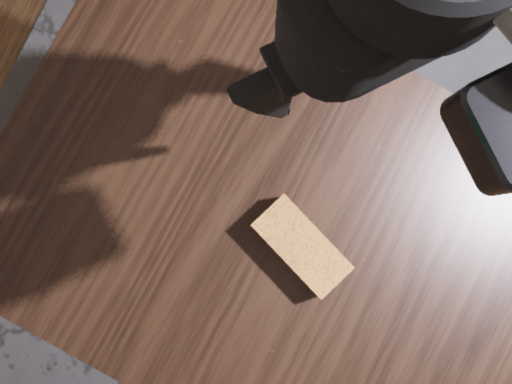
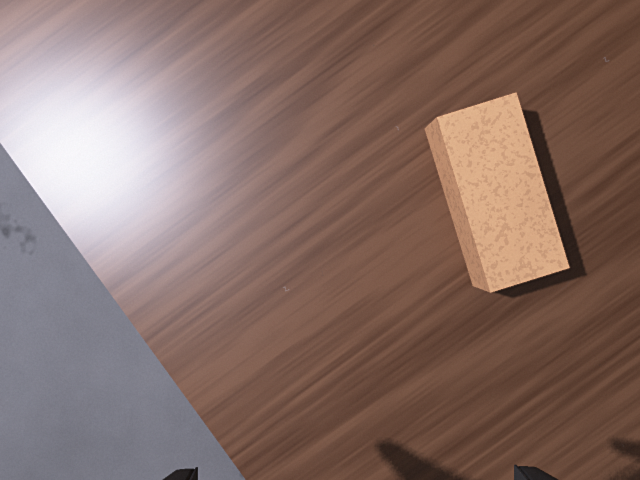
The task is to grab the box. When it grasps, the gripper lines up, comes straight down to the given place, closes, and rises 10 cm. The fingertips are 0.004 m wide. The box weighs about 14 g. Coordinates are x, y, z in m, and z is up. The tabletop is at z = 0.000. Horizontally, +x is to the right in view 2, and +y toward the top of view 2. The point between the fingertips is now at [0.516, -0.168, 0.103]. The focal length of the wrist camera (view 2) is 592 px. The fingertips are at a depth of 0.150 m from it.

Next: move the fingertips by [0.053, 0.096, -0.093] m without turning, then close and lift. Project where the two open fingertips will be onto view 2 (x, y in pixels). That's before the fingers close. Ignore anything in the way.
[373, 145] and [568, 145]

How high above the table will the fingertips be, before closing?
0.010 m

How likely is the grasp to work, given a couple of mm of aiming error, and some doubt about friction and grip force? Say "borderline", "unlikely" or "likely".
likely

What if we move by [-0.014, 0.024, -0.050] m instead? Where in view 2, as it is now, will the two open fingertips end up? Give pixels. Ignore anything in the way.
[185, 342] and [422, 341]

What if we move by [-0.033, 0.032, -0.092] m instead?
[161, 302] and [359, 301]

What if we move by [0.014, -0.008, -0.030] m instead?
[263, 459] and [525, 457]
